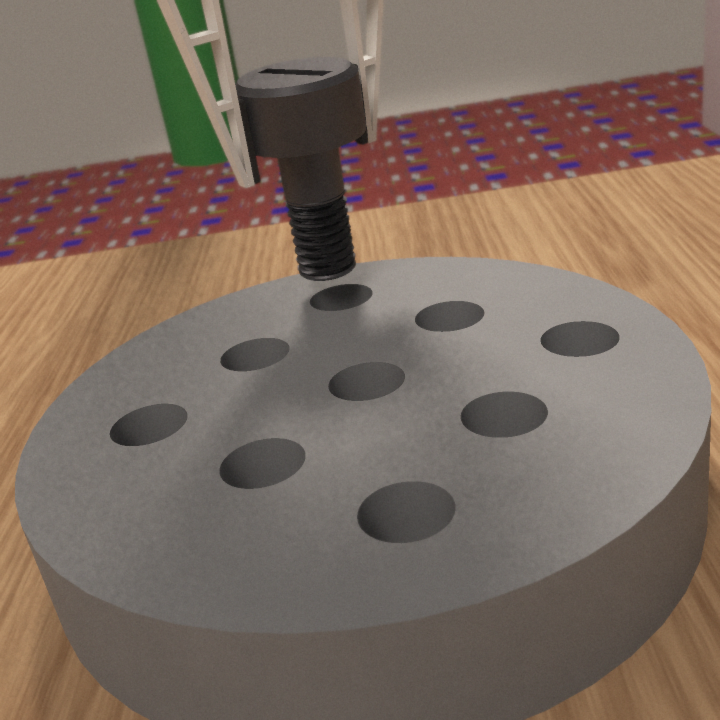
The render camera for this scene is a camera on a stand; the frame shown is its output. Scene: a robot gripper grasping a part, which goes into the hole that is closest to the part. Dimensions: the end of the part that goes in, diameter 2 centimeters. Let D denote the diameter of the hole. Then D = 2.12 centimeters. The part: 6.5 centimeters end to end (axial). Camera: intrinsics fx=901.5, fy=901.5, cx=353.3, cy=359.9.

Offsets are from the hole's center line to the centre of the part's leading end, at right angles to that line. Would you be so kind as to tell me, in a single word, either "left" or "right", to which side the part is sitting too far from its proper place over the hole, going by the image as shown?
left
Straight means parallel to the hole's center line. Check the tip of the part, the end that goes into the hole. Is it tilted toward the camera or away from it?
Away from it
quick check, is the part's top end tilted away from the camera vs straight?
no
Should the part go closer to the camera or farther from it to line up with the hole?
Closer
